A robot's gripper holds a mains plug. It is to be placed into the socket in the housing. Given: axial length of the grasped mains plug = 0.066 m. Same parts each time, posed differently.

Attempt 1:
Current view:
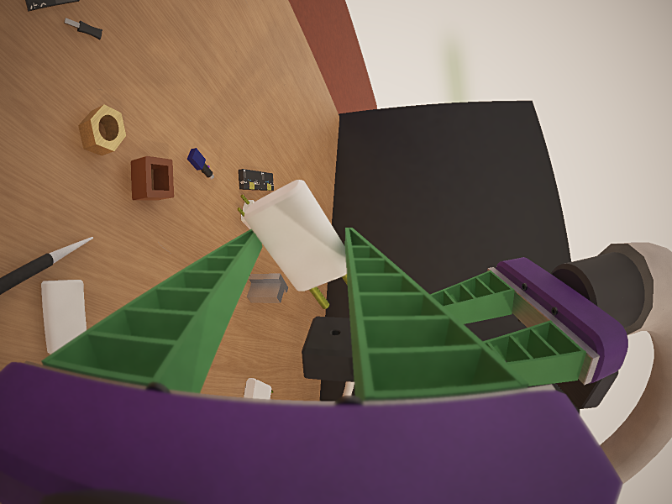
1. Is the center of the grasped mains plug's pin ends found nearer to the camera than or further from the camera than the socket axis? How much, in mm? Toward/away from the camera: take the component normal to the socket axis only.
0.8 mm further
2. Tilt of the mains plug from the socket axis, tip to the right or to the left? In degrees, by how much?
28° right
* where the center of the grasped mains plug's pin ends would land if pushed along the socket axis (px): [342, 332]
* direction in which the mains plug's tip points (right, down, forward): [0.48, 0.75, 0.45]
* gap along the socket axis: 19.8 mm

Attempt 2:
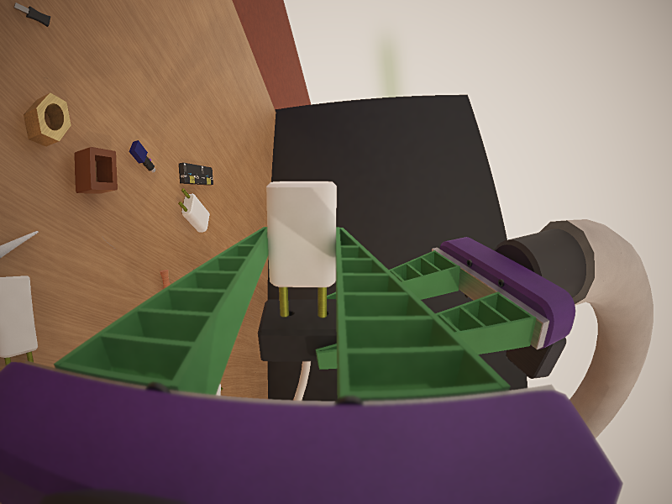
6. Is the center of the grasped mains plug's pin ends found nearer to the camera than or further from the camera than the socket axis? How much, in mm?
14.6 mm nearer
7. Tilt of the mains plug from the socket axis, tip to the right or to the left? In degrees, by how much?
0°
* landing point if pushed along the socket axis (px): [303, 328]
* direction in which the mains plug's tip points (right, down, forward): [-0.01, 0.96, 0.27]
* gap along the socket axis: 7.2 mm

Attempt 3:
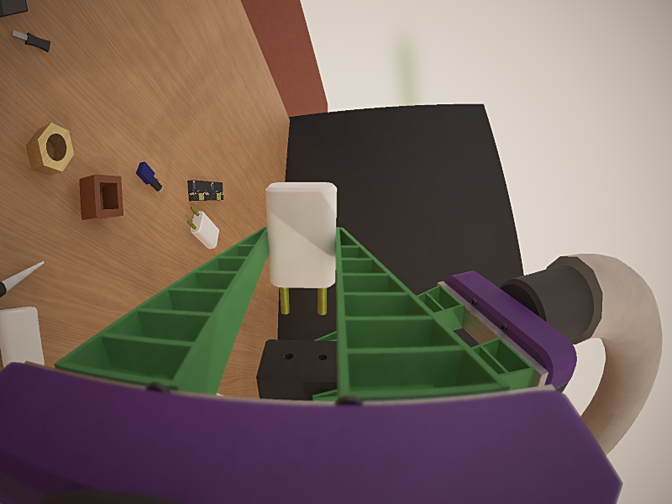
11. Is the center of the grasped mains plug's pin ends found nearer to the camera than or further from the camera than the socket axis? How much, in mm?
0.0 mm
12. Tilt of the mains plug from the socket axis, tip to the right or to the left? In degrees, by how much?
0°
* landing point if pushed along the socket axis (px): [305, 356]
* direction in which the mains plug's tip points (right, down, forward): [-0.02, 0.93, 0.37]
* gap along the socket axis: 28.4 mm

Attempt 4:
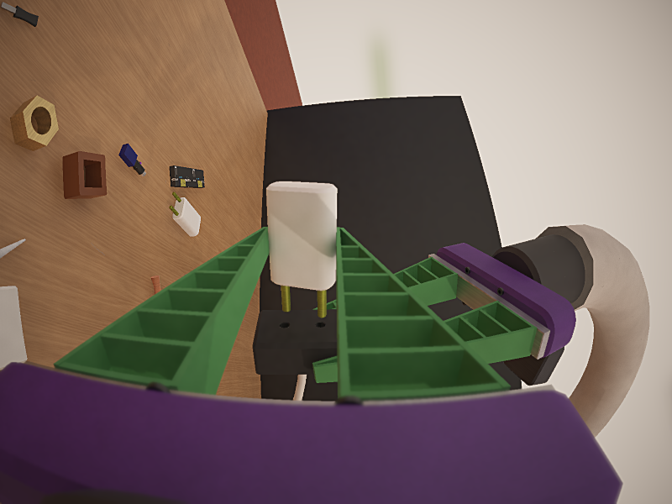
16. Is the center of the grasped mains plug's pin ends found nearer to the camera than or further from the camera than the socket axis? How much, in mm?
2.7 mm nearer
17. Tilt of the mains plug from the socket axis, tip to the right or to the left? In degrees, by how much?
0°
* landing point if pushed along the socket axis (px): [304, 327]
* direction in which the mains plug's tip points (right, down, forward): [-0.02, 0.93, 0.37]
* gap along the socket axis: 8.8 mm

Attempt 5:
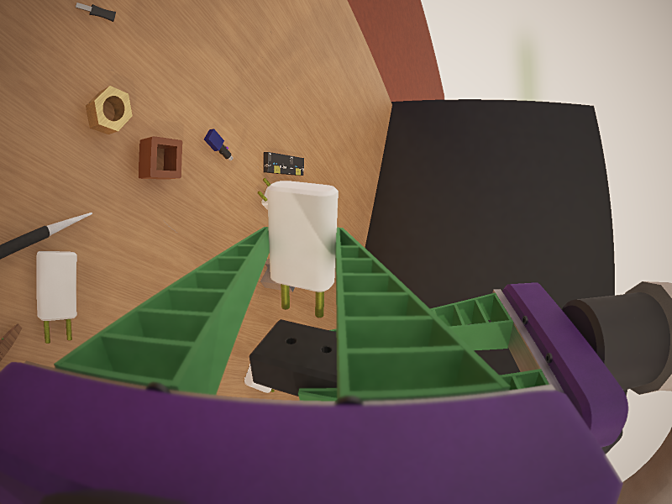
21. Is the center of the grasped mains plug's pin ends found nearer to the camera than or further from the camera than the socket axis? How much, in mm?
13.7 mm further
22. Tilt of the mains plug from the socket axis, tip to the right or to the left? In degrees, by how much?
1° left
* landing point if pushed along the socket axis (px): [302, 328]
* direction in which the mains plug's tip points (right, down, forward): [-0.04, 0.91, 0.40]
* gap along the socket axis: 10.8 mm

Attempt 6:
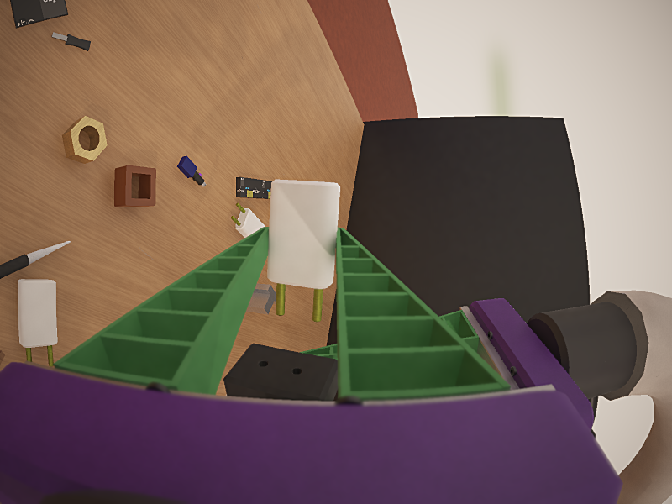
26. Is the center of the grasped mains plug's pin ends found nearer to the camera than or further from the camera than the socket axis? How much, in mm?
3.4 mm further
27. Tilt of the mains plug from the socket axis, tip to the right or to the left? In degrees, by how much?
5° left
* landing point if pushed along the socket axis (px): [299, 362]
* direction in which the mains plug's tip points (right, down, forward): [-0.07, 0.98, 0.17]
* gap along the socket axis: 27.8 mm

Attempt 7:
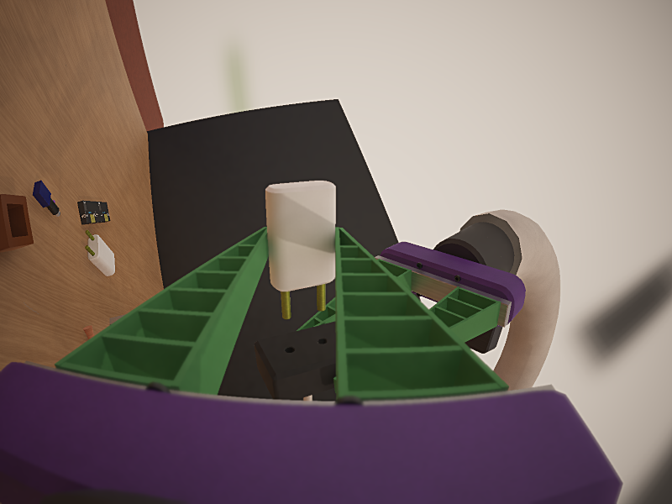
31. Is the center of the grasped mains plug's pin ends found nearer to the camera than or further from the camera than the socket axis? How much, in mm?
0.1 mm nearer
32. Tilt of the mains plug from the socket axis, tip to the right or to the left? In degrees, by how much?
0°
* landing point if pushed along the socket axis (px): [305, 345]
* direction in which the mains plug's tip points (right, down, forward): [-0.01, 0.94, 0.35]
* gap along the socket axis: 19.8 mm

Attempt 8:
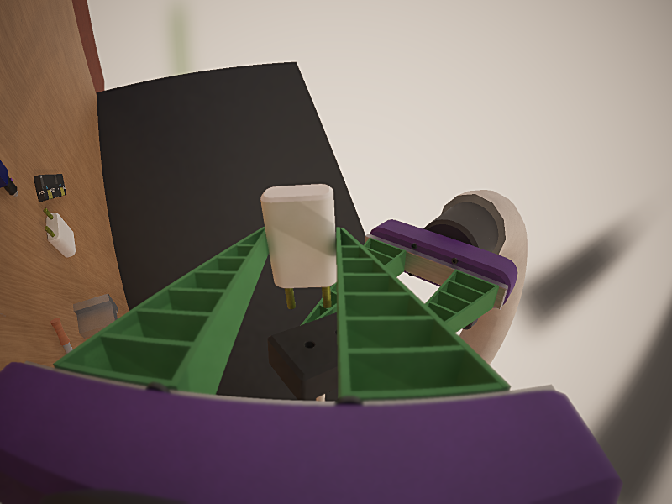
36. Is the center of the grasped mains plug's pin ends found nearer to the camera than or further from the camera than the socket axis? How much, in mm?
13.3 mm further
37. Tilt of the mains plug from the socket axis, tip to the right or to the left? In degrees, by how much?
7° right
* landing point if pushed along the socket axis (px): [308, 321]
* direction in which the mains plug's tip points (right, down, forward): [0.05, 0.84, 0.53]
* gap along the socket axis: 9.7 mm
